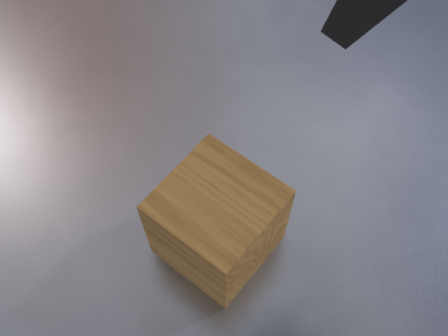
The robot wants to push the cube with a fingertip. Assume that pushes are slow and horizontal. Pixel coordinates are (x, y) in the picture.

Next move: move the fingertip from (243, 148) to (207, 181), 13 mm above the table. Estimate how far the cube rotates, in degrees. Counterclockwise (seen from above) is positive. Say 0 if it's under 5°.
9
